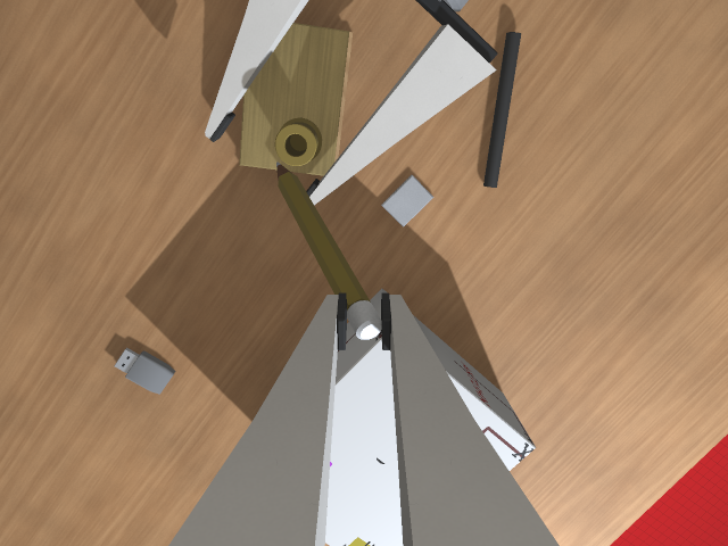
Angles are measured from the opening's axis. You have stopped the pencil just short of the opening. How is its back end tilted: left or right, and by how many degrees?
Right, 20°
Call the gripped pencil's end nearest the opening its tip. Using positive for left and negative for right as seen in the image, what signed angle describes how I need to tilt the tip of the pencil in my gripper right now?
-20°
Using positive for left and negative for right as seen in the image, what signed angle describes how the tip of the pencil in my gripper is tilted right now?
20°
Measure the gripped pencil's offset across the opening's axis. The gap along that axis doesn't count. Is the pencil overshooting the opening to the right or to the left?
left
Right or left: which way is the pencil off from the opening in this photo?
It's off to the left.
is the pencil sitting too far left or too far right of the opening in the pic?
too far left
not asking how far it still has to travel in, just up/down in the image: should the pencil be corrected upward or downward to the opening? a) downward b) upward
b
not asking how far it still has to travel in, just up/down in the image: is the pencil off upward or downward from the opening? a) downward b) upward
a
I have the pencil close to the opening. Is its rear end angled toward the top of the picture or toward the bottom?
Bottom
